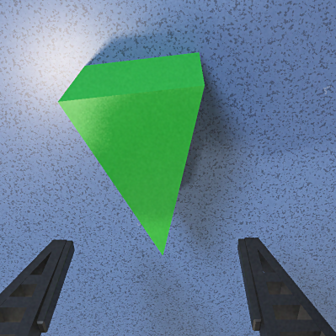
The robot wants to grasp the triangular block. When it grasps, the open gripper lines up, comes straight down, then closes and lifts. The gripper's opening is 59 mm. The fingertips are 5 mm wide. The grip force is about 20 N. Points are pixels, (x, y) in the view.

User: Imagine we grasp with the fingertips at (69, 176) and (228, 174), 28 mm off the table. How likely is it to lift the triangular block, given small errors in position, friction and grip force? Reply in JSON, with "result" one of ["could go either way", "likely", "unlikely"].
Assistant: {"result": "likely"}
